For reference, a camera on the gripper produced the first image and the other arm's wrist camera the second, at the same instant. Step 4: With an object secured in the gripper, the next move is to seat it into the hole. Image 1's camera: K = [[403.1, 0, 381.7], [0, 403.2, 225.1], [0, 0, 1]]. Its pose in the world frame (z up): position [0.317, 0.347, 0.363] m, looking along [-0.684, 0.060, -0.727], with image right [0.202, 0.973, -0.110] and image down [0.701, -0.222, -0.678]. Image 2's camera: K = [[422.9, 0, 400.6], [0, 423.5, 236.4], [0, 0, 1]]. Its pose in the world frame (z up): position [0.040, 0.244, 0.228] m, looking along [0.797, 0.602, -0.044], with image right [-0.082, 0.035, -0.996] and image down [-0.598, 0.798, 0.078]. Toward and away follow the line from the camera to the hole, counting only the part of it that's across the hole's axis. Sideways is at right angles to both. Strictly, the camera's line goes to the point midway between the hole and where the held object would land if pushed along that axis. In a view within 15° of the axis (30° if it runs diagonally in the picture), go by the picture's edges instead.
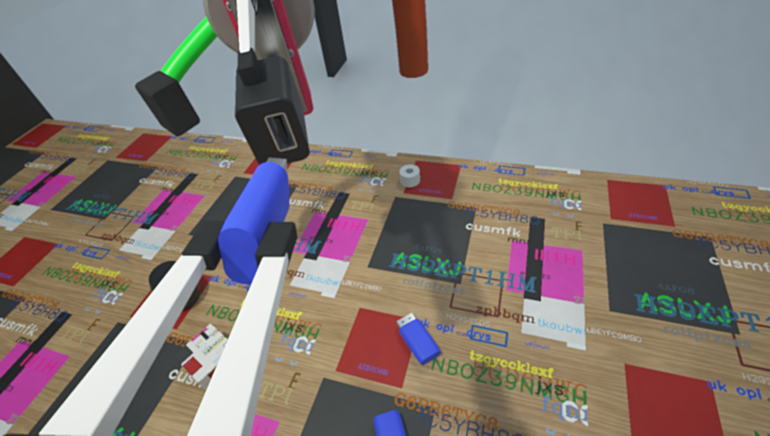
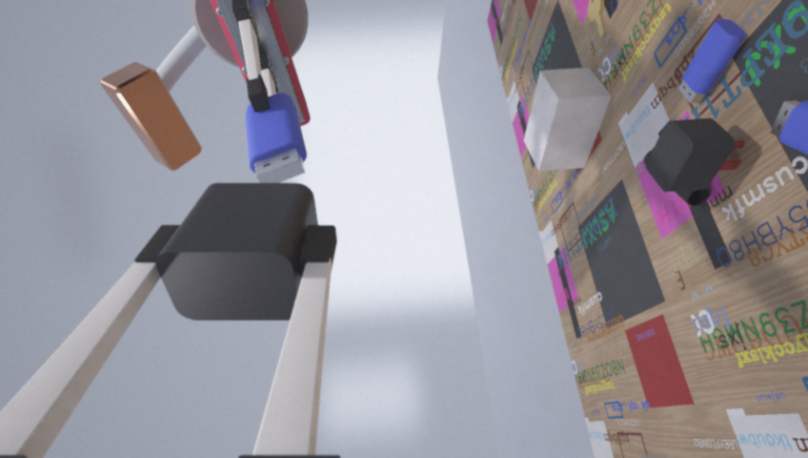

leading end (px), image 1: [279, 178]
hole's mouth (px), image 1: [281, 132]
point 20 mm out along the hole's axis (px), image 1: [284, 162]
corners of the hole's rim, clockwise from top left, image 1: [265, 117], [283, 113], [296, 146], [279, 150]
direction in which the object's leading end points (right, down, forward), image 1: [0.03, -0.58, 0.81]
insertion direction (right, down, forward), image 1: [-0.21, -0.75, 0.62]
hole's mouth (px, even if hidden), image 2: [264, 223]
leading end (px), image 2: [281, 174]
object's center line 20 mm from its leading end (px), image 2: [276, 144]
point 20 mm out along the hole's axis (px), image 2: [278, 192]
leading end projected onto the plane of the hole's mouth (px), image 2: [261, 217]
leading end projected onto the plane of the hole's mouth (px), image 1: [275, 133]
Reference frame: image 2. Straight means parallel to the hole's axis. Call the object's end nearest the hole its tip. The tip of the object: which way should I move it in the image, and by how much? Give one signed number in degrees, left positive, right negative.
20°
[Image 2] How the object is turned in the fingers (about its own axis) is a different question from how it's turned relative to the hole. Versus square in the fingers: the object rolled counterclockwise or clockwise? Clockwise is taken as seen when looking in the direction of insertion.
clockwise
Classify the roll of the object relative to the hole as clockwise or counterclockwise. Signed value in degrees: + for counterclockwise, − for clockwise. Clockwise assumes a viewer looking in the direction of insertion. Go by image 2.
-14
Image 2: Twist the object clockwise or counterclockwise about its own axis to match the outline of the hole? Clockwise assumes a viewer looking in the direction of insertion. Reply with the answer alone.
counterclockwise
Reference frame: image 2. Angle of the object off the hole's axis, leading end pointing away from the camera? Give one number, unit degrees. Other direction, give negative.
2
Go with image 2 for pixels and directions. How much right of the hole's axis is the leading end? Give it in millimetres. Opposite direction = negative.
-2
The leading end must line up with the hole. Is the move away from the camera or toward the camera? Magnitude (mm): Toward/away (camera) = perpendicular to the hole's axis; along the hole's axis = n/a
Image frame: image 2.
2 mm away
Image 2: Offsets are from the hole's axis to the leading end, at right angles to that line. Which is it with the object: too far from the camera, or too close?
Too close to the camera, 2 mm.
